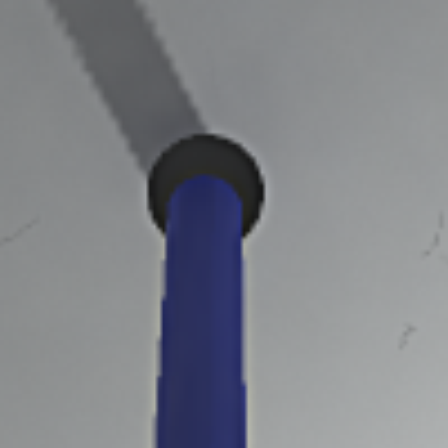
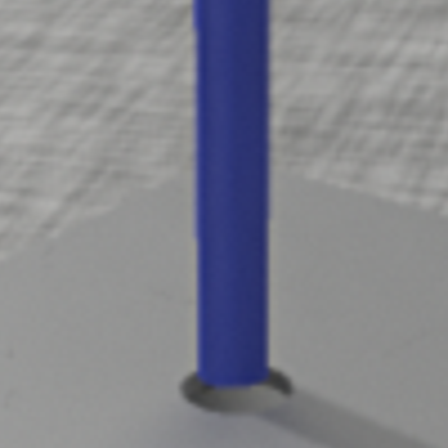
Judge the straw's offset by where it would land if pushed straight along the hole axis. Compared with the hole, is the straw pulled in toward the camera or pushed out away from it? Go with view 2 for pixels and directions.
Pushed out
